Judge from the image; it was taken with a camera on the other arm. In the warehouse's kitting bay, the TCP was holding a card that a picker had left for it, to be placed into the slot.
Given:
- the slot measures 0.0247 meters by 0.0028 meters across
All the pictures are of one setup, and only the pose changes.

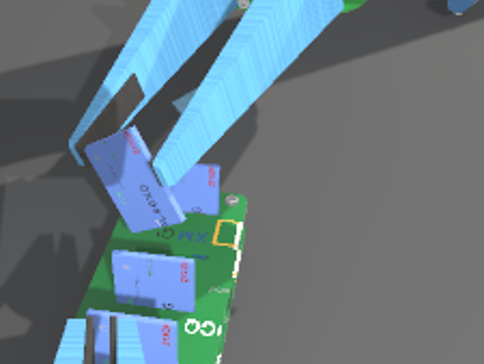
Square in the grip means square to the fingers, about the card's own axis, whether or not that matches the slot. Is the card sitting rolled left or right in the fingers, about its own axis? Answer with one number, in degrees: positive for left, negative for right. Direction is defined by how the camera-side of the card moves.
-0.4
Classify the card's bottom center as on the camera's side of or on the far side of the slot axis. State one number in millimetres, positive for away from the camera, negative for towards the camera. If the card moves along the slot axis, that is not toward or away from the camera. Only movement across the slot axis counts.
-5.1
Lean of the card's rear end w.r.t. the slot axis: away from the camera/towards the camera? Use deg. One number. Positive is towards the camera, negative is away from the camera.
-20.1
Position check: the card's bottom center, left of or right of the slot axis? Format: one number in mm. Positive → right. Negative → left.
-3.9

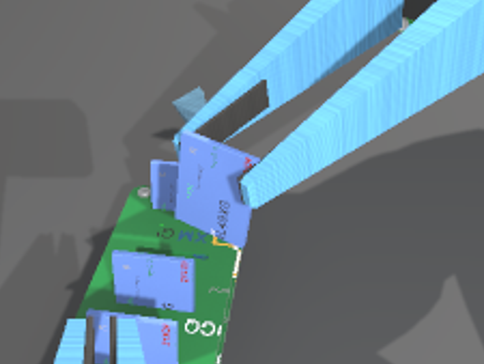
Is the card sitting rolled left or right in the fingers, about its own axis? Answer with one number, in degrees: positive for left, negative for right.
-17.7
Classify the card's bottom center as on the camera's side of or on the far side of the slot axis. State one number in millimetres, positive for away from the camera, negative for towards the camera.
-7.4
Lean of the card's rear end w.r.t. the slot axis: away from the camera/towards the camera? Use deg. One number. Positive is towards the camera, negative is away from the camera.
3.9
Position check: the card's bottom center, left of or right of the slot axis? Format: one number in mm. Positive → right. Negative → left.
12.2

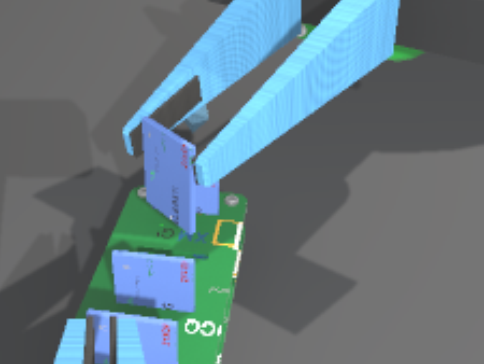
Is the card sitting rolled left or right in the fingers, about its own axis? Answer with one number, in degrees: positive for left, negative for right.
12.7
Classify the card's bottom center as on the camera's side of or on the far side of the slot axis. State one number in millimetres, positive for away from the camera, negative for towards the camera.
5.7
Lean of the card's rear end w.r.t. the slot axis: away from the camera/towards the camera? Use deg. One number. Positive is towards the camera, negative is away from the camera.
0.8

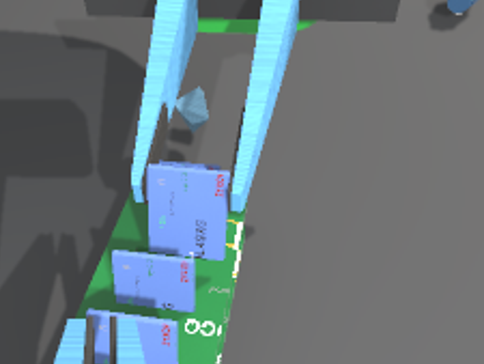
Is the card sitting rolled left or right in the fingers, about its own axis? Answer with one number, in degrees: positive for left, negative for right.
0.0
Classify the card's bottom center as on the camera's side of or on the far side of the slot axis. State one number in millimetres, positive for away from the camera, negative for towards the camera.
-7.3
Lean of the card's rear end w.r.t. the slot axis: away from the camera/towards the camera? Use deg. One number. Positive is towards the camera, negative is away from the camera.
-0.2
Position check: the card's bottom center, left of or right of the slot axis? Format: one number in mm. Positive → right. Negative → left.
5.0

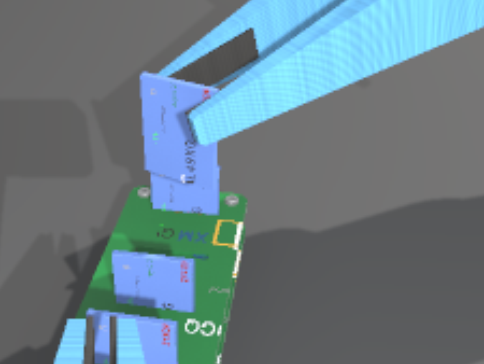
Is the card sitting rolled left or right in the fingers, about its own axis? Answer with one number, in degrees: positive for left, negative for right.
-29.5
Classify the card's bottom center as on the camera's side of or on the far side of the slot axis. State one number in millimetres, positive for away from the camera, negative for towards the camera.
0.4
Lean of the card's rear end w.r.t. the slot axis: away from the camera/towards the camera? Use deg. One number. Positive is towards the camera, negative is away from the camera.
0.0
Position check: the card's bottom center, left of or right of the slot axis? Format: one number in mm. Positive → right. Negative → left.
3.3

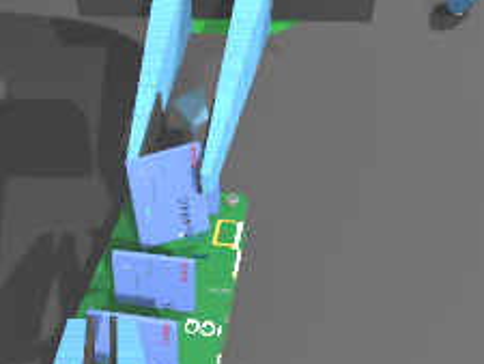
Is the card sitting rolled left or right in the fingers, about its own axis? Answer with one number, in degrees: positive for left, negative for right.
-29.8
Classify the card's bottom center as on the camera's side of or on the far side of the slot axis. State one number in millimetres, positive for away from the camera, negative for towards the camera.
2.9
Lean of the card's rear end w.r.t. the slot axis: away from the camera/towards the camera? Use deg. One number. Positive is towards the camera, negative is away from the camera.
-4.8
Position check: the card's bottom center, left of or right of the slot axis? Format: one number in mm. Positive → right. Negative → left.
1.4

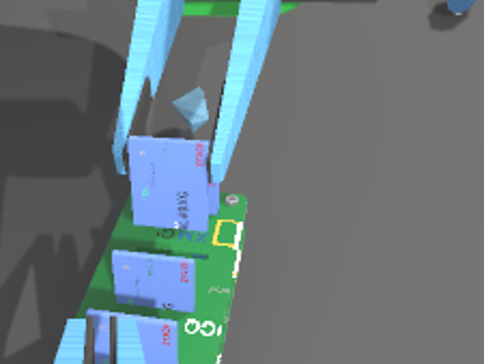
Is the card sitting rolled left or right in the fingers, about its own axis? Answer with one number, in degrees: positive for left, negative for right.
0.0
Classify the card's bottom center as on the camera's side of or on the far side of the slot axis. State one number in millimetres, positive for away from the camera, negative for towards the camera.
0.0
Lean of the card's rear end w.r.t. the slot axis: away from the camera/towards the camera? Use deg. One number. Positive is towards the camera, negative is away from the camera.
0.0
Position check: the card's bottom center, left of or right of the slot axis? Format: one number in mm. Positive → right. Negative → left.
0.0
